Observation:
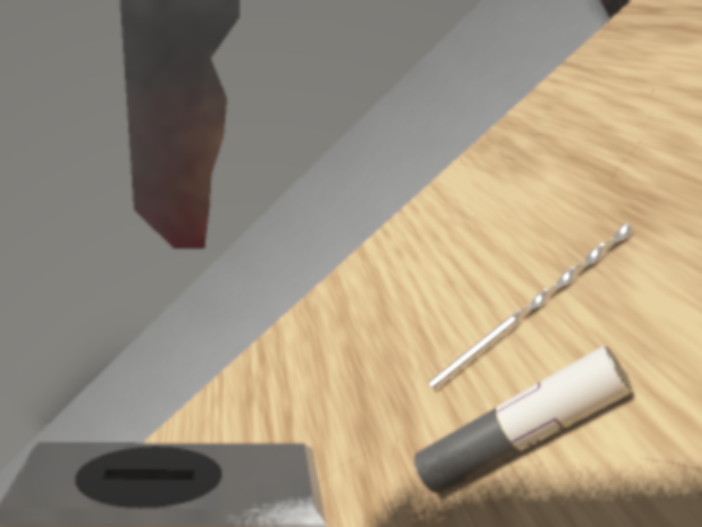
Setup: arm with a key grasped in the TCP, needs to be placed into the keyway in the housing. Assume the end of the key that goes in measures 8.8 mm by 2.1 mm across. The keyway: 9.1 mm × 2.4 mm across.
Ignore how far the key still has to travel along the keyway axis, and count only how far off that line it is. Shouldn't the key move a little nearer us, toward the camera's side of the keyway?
No

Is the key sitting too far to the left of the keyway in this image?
No

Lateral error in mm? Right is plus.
5 mm

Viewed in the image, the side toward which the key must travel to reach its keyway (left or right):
Left

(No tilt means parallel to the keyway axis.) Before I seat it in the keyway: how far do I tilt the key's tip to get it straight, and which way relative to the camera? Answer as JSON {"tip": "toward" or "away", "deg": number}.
{"tip": "toward", "deg": 2.1}
